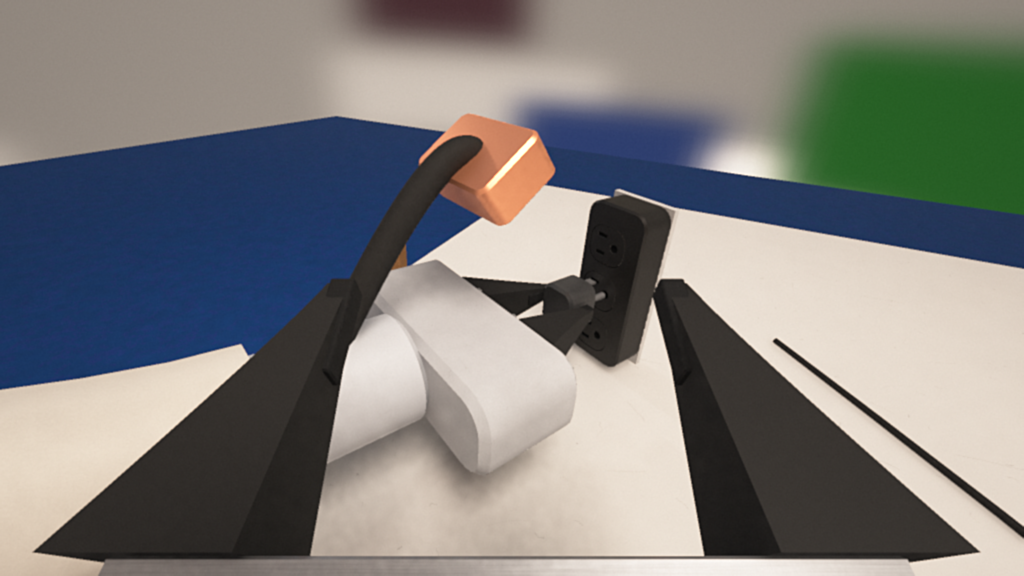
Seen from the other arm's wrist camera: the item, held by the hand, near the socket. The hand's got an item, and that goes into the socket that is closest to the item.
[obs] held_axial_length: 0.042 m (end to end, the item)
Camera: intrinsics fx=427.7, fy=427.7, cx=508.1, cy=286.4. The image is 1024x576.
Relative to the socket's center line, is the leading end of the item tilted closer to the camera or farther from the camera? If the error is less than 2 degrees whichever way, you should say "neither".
neither
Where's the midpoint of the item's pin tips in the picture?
(596, 291)
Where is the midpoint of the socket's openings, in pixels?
(598, 291)
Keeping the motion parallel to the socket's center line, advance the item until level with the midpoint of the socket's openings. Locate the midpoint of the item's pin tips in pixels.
(597, 291)
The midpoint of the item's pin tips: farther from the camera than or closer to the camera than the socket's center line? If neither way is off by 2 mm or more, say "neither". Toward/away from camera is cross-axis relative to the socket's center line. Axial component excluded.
neither
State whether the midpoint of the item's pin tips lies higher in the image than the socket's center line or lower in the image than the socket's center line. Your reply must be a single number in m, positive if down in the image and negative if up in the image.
0.000
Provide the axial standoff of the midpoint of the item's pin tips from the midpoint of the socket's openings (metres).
0.001
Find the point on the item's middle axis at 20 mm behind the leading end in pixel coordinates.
(577, 299)
